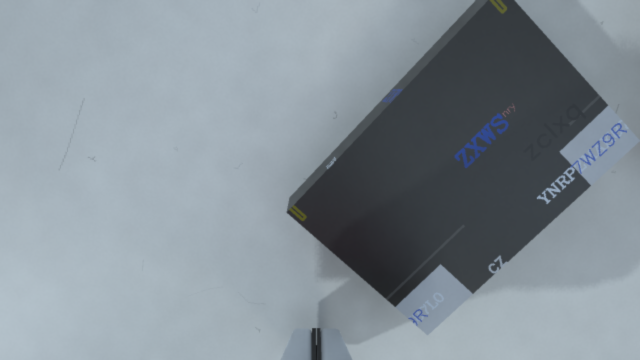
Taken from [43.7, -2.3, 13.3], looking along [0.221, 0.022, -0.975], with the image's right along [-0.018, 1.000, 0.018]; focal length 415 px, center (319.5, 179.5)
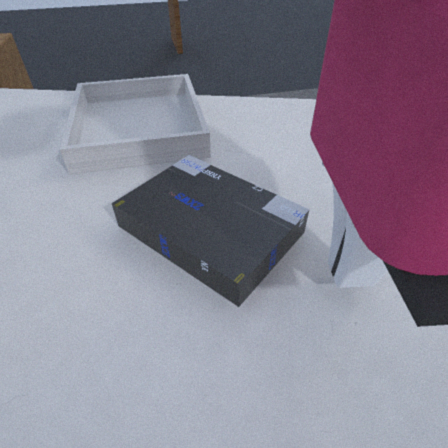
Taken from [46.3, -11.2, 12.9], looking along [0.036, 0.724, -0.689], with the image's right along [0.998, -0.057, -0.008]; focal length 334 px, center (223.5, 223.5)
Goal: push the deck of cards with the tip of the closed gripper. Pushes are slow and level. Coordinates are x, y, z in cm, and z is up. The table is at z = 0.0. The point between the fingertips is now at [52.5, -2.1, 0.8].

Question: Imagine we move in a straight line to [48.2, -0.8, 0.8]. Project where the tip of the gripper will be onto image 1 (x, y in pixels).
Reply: [358, 231]

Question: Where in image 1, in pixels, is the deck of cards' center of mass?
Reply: [451, 171]

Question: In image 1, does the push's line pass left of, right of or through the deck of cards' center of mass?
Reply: Left of it

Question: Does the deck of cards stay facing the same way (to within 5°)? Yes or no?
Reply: No
